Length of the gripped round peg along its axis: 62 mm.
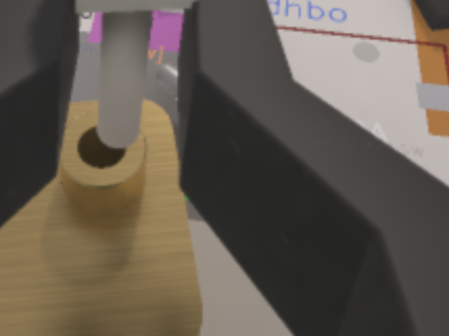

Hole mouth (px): (101, 146)
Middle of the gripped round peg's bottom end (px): (118, 129)
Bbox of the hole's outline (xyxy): [77, 125, 126, 168]
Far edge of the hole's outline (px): (101, 125)
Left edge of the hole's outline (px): (77, 147)
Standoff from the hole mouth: 15.3 mm
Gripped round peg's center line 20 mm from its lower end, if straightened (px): (116, 61)
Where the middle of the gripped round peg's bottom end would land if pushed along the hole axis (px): (119, 173)

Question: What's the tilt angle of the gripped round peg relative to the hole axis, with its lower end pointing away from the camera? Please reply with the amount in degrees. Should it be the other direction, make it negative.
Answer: 0

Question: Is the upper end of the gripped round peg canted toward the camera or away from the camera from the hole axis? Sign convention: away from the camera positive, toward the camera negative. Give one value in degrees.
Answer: 0

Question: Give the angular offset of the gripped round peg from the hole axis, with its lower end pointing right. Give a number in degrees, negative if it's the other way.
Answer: -3

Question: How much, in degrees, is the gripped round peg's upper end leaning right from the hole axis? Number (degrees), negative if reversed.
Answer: 3

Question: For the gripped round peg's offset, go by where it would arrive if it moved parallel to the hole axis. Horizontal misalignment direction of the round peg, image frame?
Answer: right

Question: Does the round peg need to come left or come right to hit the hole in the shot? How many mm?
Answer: Left, 3.3 mm

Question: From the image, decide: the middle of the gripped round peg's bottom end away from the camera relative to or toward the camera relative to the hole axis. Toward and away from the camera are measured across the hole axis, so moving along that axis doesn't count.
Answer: Toward

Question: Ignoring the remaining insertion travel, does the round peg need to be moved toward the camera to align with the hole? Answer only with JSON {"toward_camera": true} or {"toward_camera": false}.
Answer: {"toward_camera": false}
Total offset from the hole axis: 7.0 mm
